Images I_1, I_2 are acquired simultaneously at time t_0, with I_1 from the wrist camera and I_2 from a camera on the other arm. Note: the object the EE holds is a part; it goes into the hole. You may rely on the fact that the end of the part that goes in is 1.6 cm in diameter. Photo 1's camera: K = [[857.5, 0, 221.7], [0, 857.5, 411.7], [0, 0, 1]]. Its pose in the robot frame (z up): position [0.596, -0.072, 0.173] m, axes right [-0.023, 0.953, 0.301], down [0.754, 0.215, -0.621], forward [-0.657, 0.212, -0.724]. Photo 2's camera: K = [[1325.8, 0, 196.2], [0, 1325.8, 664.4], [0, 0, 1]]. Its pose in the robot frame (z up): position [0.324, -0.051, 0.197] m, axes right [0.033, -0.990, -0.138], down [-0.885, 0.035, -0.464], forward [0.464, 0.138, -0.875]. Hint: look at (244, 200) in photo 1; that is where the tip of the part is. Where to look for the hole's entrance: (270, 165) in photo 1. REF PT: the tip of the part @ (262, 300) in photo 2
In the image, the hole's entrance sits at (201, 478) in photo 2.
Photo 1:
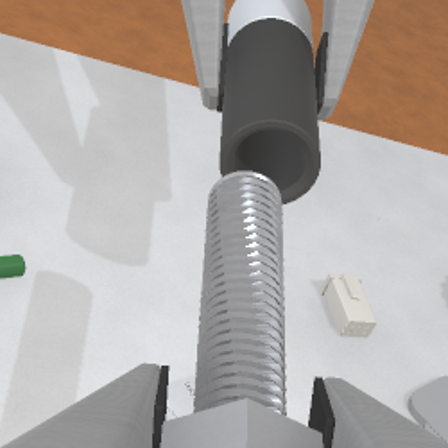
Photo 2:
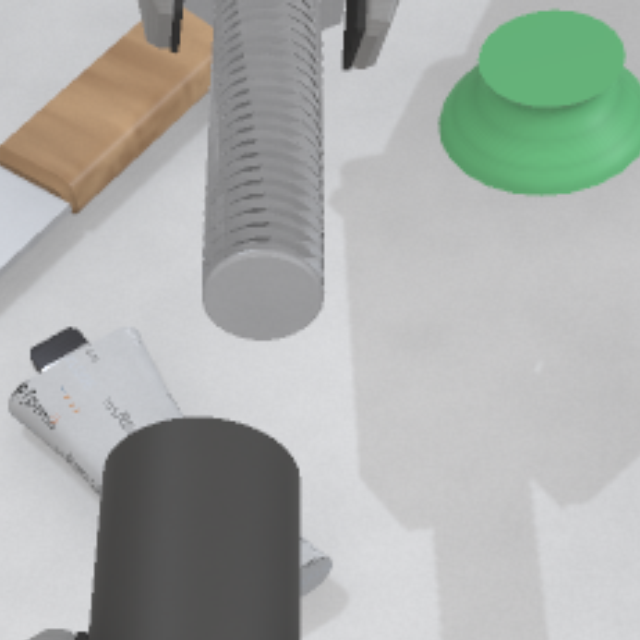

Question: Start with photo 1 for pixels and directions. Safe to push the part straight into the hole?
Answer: Not yet. Shift the part 5.5 mm right and 7.6 mm away from the camera. Then guide it straight in.
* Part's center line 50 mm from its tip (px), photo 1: (240, 376)
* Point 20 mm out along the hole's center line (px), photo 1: (270, 219)
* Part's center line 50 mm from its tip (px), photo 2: (266, 44)
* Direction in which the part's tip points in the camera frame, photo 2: [-0.04, 0.87, -0.49]
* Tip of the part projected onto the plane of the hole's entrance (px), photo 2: (260, 447)
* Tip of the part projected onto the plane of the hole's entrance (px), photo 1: (246, 137)
